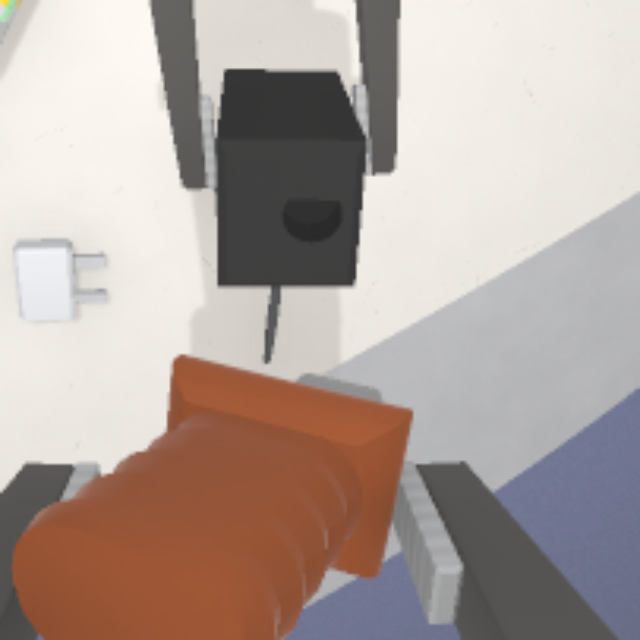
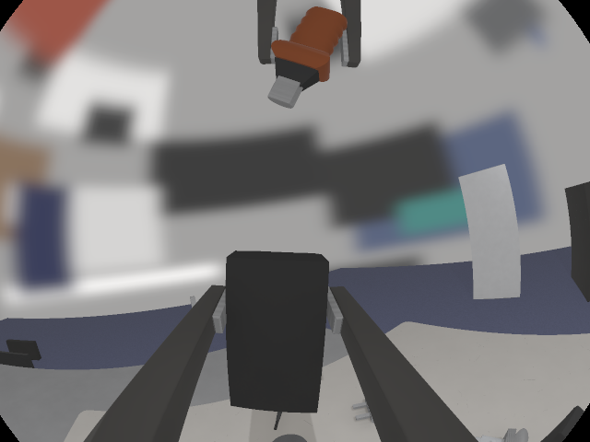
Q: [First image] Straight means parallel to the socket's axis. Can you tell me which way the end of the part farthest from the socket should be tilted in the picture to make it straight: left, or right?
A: Right
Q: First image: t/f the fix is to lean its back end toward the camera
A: false
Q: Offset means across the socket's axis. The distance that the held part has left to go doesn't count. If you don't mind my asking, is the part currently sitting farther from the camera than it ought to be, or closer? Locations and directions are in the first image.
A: closer
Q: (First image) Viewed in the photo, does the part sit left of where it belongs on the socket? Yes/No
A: Yes
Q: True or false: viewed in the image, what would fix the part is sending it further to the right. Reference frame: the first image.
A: True
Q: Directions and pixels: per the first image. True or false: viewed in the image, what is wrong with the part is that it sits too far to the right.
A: False
